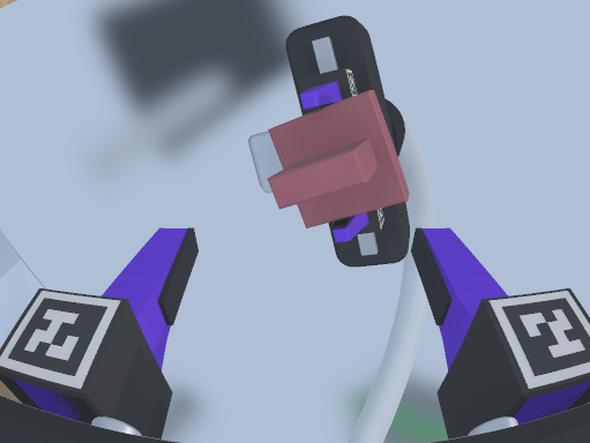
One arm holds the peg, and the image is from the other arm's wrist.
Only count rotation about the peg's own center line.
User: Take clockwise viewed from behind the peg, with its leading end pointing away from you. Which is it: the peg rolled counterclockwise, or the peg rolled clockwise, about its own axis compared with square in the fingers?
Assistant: clockwise

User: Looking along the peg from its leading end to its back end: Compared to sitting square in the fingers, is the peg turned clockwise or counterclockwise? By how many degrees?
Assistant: counterclockwise, 7.7°

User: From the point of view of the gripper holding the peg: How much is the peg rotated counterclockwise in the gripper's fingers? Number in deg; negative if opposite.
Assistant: -7.7

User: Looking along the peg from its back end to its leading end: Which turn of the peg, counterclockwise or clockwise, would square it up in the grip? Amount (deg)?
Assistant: counterclockwise, 7.7°

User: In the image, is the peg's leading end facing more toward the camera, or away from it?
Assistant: toward
